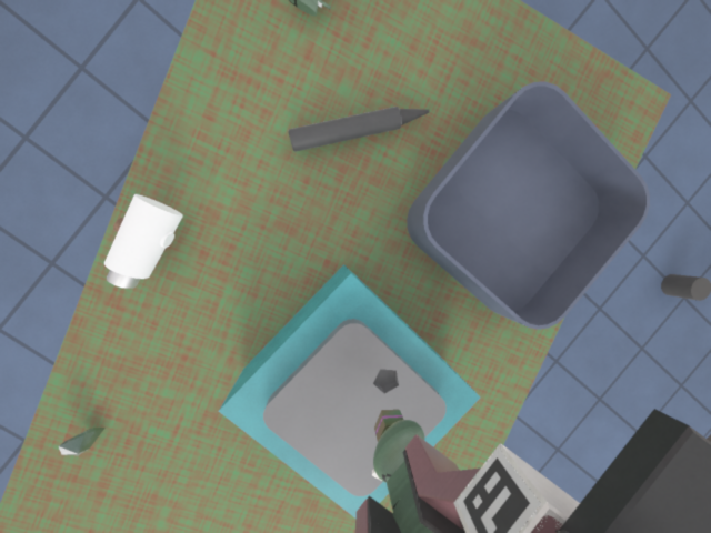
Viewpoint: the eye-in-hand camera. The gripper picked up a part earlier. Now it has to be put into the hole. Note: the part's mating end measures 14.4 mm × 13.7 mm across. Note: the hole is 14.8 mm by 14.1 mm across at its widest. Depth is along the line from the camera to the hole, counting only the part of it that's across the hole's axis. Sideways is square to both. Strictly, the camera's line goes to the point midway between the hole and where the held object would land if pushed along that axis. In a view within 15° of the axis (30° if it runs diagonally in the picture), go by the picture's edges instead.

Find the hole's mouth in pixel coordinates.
[386, 380]

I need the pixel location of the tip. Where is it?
[389, 419]

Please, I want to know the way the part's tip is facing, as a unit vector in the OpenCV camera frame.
[-0.12, -0.23, 0.97]

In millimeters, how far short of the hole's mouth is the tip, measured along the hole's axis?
25.8 mm

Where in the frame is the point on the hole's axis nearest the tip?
[398, 407]

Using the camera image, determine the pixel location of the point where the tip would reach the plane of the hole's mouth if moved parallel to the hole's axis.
[378, 390]

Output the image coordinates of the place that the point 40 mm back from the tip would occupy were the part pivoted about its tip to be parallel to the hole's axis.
[416, 494]

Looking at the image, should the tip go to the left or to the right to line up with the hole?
right

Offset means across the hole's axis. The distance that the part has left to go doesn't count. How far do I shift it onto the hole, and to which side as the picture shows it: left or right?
6.2 mm to the right

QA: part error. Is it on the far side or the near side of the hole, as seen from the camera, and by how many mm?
Far side, 3.7 mm

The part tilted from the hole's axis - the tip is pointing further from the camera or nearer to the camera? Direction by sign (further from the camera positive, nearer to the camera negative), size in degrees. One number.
-7

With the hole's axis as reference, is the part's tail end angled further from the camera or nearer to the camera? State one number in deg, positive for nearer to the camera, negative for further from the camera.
-7

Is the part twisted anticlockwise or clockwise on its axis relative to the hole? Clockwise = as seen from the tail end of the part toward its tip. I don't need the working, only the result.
anticlockwise

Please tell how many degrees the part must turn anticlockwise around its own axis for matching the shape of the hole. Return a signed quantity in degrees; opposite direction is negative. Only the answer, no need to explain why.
-7
